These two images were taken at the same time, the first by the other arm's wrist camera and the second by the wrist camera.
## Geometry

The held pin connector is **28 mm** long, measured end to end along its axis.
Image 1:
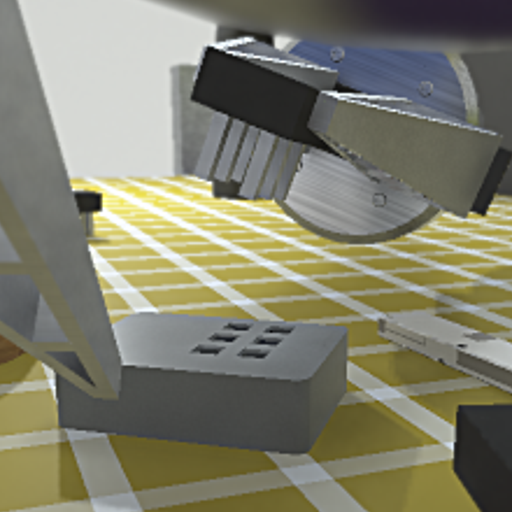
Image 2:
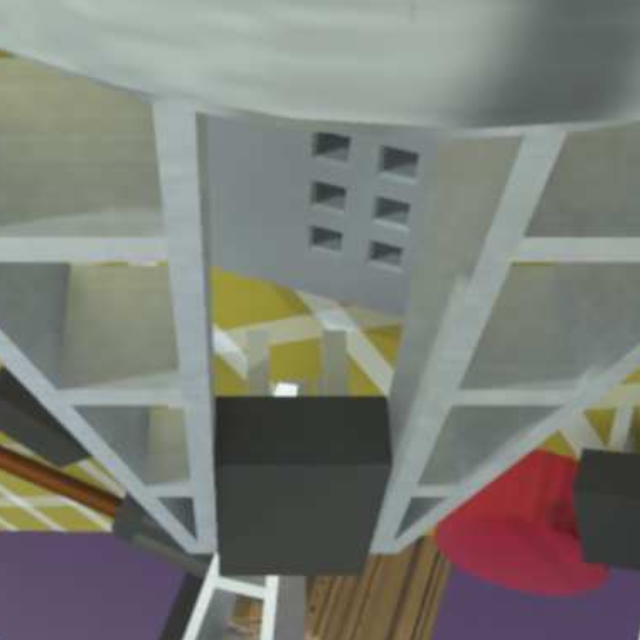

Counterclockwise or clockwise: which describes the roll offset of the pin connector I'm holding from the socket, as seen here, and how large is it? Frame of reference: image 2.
Clockwise, 2.0°.
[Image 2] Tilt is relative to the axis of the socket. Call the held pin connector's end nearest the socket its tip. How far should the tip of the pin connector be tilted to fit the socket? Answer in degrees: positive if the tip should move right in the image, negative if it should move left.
+18.9°
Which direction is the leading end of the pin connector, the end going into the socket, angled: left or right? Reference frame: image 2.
left
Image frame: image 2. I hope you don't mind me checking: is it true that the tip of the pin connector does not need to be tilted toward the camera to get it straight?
No
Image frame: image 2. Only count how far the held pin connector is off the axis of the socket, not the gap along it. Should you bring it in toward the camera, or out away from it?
In toward the camera
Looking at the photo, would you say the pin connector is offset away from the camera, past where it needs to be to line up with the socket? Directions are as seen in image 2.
Yes
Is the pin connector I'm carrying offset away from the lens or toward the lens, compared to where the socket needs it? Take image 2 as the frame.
It's offset away from the lens.
